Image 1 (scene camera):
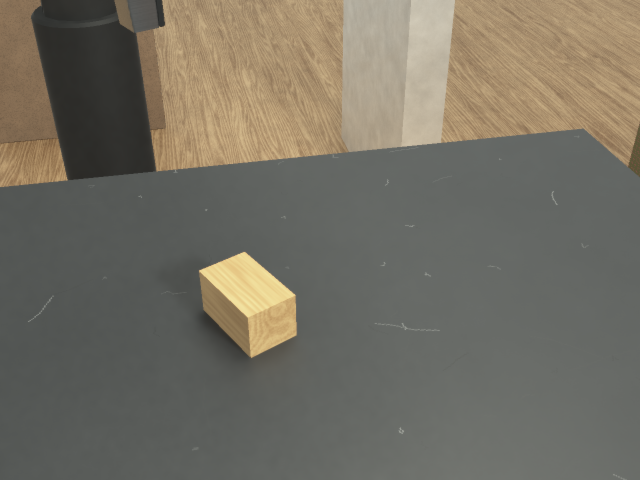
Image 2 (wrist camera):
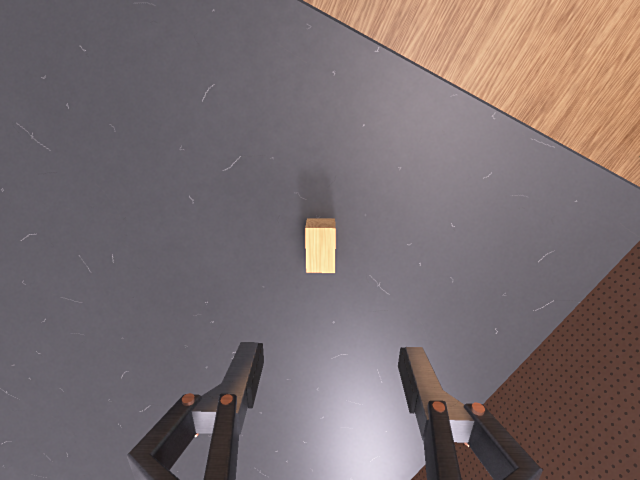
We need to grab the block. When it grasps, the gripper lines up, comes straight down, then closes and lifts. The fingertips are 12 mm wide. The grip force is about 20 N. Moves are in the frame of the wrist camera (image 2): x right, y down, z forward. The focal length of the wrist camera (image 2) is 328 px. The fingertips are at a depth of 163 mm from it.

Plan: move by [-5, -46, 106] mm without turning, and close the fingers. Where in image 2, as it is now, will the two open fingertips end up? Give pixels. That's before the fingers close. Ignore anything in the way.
[280, 252] and [361, 254]

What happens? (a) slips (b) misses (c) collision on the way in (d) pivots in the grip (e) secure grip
b

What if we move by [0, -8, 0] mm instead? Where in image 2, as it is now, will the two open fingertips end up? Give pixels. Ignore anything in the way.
[263, 336] and [398, 340]

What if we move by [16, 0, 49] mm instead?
[300, 326] and [404, 329]

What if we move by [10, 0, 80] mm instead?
[295, 315] and [386, 317]

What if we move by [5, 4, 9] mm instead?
[276, 354] and [404, 358]
